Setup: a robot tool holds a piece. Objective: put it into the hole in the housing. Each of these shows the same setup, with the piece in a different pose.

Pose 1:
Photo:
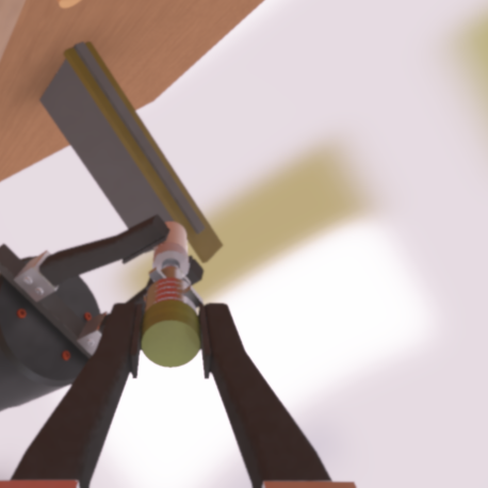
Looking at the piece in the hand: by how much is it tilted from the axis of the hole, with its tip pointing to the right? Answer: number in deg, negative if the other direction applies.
0
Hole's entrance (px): [170, 266]
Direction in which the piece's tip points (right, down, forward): [0.01, -0.37, 0.93]

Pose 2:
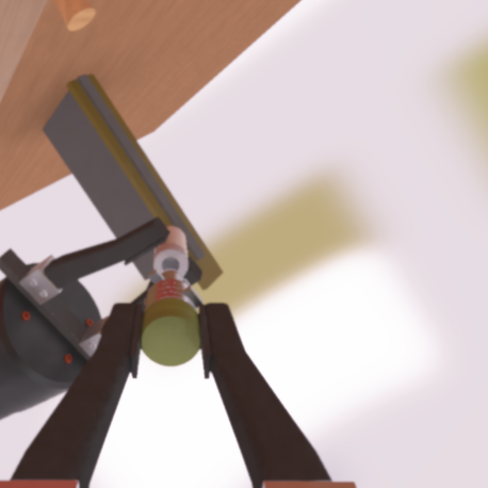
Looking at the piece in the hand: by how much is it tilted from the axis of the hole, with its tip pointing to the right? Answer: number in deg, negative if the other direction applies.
0
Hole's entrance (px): [170, 265]
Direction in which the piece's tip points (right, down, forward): [0.01, -0.31, 0.95]

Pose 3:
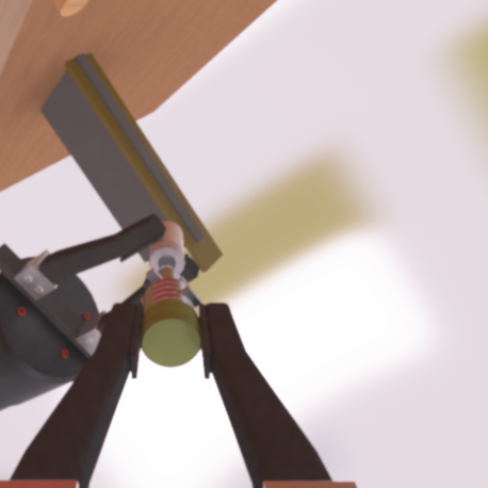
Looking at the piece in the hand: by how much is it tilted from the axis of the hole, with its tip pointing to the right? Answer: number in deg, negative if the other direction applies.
-2
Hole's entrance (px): [166, 263]
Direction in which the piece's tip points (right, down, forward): [-0.03, -0.35, 0.93]

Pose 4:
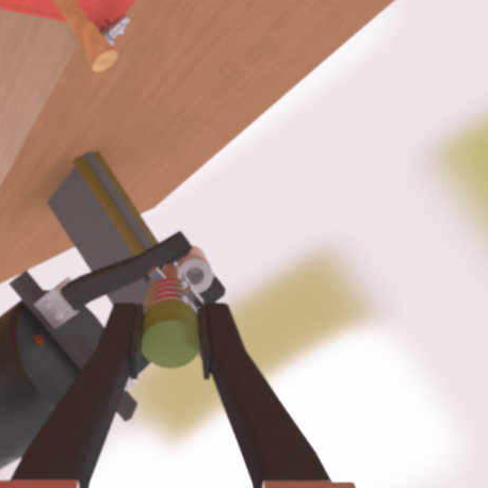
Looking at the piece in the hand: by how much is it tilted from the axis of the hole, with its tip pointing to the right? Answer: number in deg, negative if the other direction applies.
0
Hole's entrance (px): [195, 275]
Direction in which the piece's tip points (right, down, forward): [0.01, -0.37, 0.93]

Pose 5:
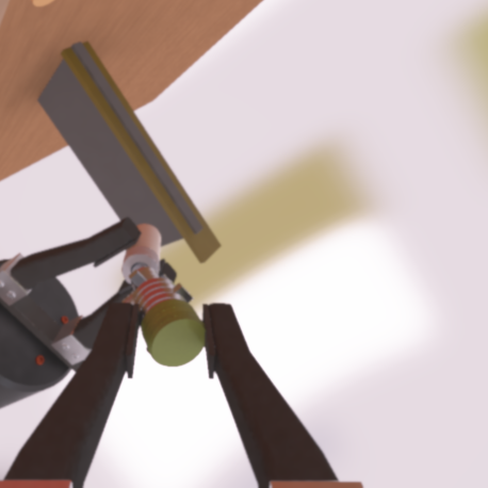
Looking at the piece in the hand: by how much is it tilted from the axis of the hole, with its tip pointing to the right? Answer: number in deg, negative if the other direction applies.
-18
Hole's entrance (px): [140, 270]
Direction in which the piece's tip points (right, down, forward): [-0.31, -0.37, 0.88]

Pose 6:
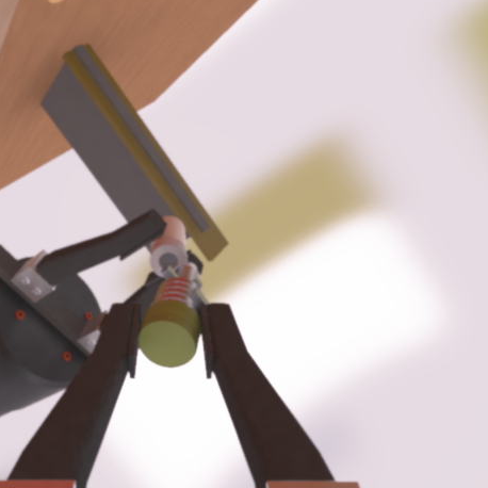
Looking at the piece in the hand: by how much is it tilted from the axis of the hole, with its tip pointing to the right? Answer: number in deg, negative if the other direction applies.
+10
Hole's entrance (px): [168, 261]
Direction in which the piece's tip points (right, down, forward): [0.19, -0.39, 0.90]

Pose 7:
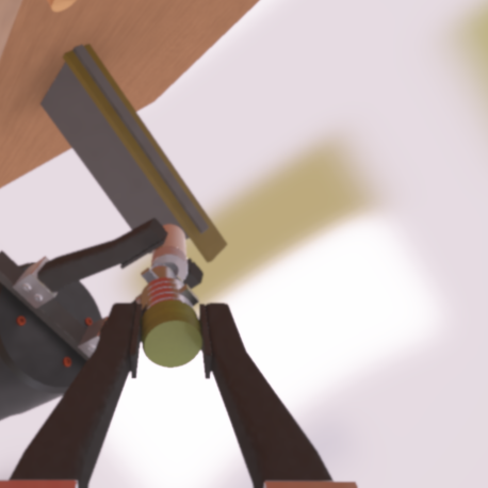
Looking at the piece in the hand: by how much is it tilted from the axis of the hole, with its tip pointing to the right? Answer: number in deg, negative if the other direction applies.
-6
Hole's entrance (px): [169, 270]
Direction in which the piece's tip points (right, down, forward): [-0.11, -0.38, 0.92]

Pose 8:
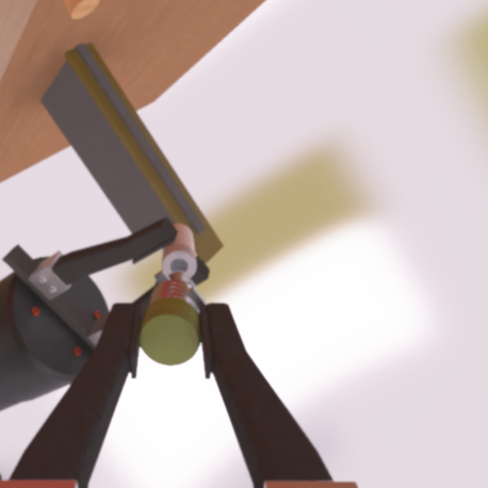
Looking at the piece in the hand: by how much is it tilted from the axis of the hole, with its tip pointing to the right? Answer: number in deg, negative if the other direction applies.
+4
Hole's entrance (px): [179, 266]
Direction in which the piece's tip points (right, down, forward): [0.09, -0.28, 0.95]
